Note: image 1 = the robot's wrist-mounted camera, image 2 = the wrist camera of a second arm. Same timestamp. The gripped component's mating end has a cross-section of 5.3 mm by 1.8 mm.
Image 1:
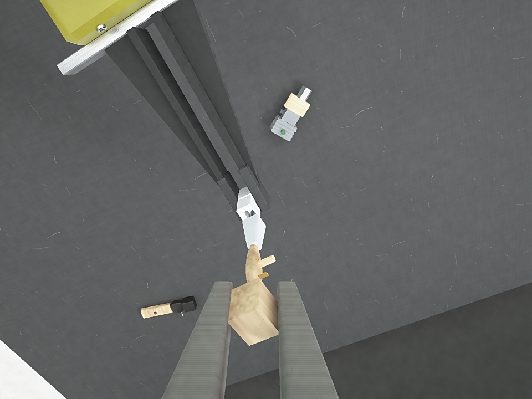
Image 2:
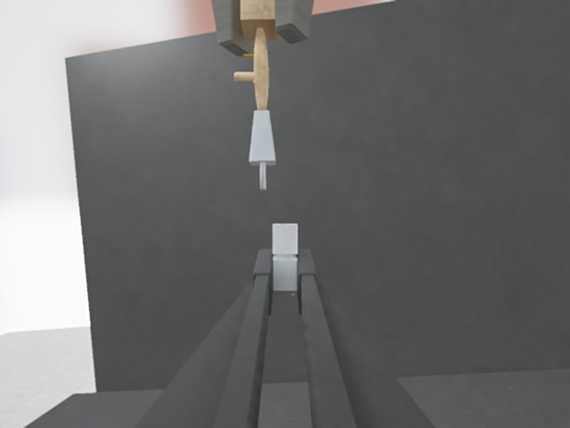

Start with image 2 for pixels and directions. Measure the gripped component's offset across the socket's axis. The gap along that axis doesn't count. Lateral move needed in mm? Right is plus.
7.5 mm
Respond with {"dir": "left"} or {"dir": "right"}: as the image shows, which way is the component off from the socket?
{"dir": "left"}
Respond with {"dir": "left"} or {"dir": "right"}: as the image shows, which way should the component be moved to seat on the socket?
{"dir": "right"}
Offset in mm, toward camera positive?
5.8 mm
